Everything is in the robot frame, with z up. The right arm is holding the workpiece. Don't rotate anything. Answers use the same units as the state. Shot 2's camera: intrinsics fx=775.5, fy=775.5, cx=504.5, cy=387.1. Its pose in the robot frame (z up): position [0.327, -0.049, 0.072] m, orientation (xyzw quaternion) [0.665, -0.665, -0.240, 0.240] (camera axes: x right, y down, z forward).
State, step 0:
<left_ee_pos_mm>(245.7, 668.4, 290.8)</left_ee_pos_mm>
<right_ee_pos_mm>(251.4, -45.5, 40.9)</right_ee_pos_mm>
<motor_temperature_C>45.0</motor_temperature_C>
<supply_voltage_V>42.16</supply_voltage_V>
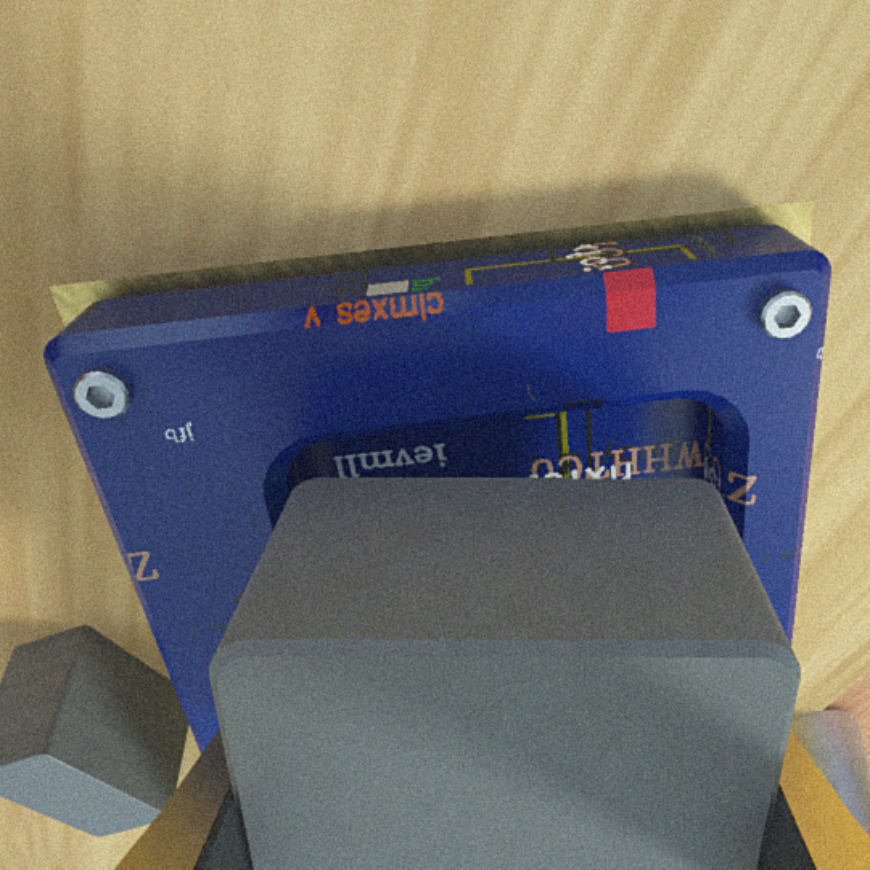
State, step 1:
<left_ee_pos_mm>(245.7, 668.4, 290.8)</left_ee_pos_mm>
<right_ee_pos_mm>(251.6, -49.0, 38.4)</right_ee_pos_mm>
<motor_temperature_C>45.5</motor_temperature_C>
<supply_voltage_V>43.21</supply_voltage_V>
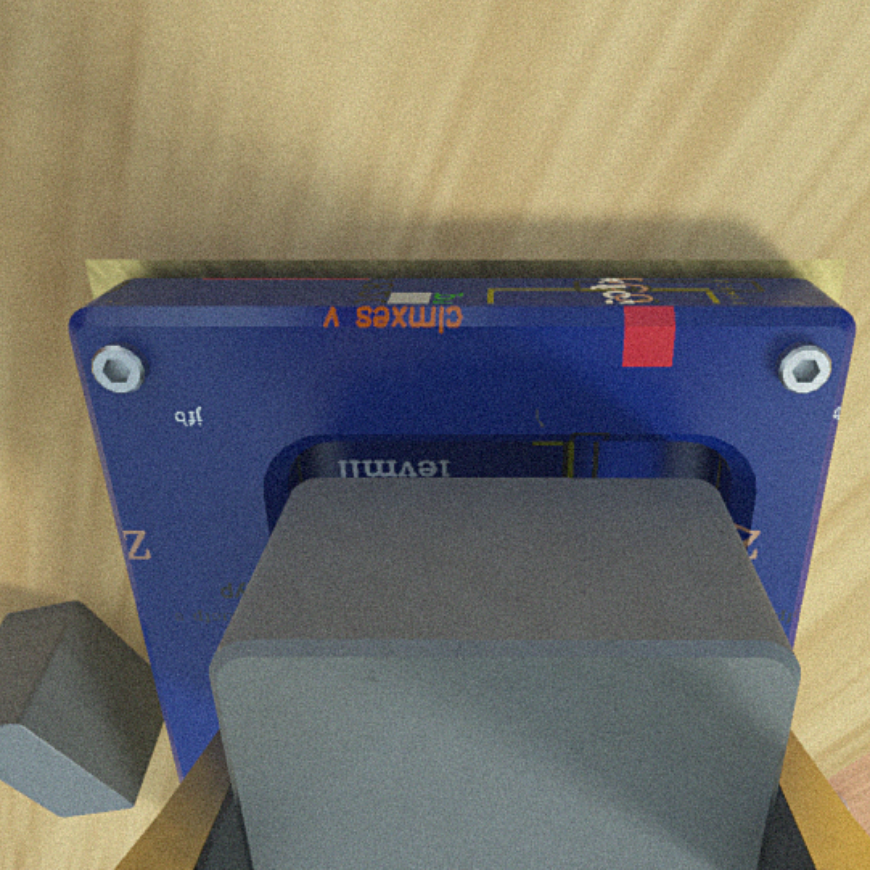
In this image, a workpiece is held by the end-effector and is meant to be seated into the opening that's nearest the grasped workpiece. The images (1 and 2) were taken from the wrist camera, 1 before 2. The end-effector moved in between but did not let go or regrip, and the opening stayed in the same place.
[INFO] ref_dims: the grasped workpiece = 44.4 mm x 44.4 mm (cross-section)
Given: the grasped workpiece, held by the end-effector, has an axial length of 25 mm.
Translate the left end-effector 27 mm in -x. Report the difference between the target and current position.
(-27.0, 0.0, 0.0)
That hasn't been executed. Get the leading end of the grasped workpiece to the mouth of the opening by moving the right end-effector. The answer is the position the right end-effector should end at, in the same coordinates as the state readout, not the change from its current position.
(250.8, -49.5, 36.5)
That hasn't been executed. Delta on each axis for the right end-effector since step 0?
(0.2, -3.5, -2.5)
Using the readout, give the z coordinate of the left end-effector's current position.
290.8
